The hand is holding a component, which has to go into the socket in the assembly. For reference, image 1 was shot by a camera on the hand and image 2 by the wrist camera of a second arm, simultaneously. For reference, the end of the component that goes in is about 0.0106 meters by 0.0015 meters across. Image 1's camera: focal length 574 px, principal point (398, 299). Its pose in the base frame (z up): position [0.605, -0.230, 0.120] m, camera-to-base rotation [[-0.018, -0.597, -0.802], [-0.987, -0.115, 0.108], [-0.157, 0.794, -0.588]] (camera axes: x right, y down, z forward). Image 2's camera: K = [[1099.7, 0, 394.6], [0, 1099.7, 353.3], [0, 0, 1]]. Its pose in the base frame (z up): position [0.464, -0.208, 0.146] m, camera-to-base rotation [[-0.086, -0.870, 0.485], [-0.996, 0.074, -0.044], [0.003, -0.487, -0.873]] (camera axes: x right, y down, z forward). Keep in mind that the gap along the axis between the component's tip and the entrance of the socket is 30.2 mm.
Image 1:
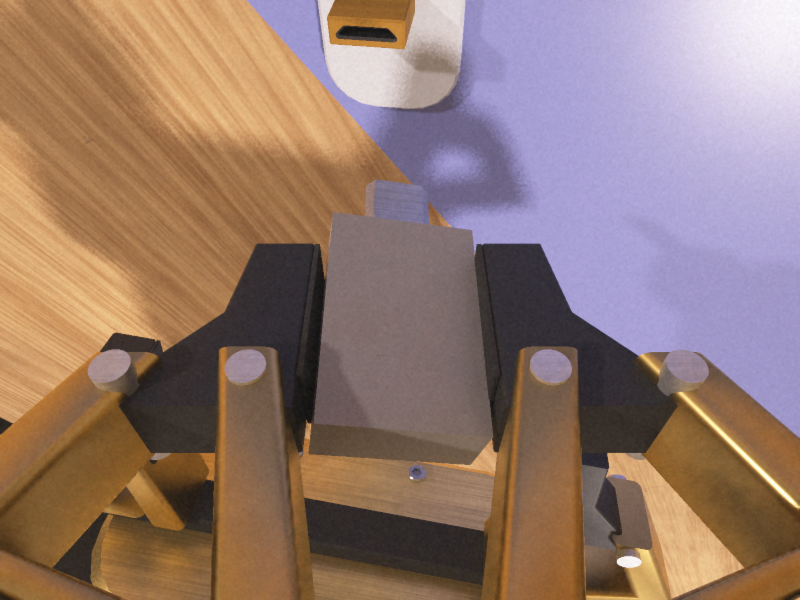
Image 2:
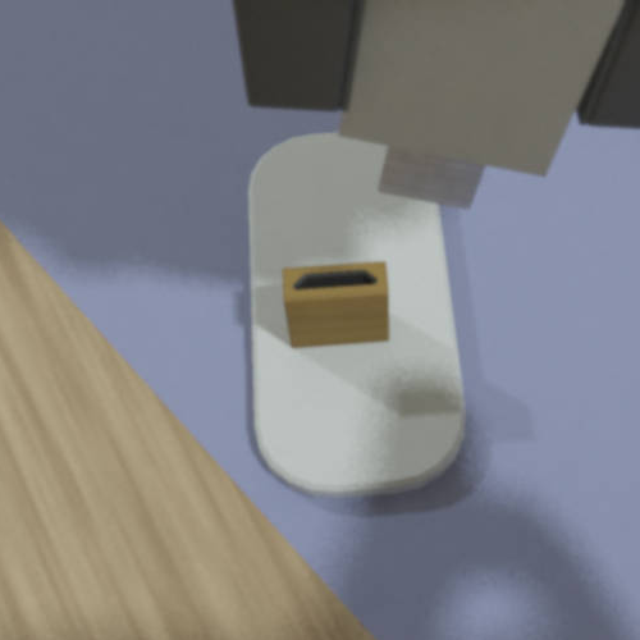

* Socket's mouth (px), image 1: (365, 33)
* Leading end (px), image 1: (398, 185)
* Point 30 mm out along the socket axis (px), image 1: (329, 133)
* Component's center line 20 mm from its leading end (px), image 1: (398, 279)
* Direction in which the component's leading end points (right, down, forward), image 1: [0.00, -0.81, 0.59]
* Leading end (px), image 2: (424, 196)
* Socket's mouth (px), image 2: (335, 279)
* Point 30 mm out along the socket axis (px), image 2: (323, 137)
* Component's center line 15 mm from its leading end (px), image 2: (451, 105)
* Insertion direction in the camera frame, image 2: [0.00, 0.49, 0.87]
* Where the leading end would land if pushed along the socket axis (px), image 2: (418, 332)
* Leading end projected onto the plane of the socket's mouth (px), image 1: (421, 83)
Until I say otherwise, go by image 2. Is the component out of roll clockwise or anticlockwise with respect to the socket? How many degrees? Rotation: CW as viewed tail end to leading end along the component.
Clockwise, 12°
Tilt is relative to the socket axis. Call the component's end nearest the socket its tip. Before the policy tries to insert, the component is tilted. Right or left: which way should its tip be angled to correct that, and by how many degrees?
Right, 9 degrees
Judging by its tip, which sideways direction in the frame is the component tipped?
Left
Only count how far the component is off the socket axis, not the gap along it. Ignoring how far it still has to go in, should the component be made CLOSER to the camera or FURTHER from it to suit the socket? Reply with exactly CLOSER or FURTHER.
FURTHER
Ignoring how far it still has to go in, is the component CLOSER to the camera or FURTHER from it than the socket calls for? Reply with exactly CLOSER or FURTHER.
CLOSER
